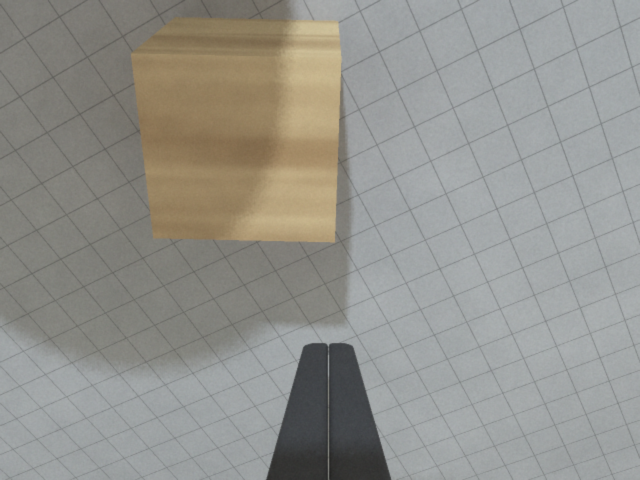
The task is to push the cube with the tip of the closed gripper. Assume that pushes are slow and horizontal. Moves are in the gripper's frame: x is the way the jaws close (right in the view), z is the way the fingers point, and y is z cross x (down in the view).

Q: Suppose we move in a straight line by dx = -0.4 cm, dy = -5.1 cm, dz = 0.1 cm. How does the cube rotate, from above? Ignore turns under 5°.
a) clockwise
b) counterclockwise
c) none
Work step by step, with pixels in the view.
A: The push goes from (328, 350) to (305, 142).
In the view, it goes mostly up.
The center of mass is at (250, 123). Projected to the push's height, it's at (248, 131).
The push's line passes right of the center of mass.
Pushing up, right of the center of mass, turns it counterclockwise.
Answer: b
